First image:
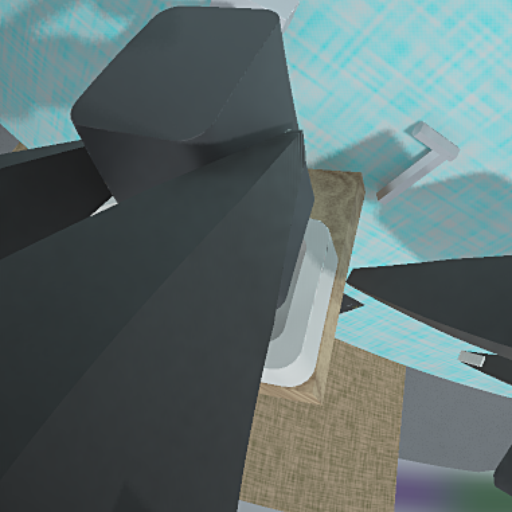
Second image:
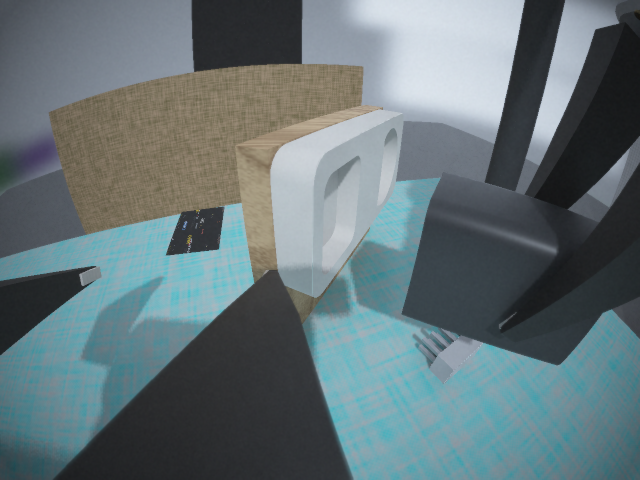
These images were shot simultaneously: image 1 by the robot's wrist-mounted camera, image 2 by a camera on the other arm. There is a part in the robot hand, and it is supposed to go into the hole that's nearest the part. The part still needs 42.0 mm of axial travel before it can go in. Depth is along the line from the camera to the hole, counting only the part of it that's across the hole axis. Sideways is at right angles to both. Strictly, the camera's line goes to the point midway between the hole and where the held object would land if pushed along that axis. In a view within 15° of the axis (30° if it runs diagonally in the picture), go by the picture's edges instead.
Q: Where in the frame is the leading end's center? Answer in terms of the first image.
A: (245, 237)
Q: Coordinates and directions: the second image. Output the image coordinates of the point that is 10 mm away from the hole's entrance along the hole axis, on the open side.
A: (361, 220)
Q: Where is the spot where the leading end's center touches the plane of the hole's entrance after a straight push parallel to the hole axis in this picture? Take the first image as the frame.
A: (279, 300)
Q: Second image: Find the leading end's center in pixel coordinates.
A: (425, 243)
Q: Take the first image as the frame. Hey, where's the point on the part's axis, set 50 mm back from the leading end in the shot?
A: (198, 124)
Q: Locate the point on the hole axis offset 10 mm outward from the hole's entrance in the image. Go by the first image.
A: (241, 266)
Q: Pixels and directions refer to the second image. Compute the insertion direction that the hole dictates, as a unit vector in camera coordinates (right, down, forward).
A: [-0.89, -0.28, 0.37]
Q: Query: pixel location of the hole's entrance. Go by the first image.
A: (249, 279)
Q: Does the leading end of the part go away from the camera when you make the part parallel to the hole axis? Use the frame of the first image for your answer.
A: No
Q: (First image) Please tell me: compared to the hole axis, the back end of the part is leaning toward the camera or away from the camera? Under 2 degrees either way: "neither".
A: Toward
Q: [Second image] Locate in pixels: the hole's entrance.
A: (342, 215)
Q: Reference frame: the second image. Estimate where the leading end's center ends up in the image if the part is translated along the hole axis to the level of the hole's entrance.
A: (328, 215)
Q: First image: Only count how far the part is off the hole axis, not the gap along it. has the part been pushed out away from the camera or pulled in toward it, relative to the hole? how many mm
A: pulled in toward the camera, 16.1 mm
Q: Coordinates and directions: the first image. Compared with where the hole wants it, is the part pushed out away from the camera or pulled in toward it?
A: Pulled in
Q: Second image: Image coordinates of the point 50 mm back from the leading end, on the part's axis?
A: (541, 280)
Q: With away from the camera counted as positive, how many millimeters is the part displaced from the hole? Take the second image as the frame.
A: -17.2 mm
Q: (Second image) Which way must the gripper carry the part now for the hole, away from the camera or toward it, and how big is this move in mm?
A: Away from the camera, 17.2 mm.
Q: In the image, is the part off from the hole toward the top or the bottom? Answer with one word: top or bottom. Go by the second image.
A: bottom
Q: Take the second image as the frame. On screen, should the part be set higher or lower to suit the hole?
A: higher
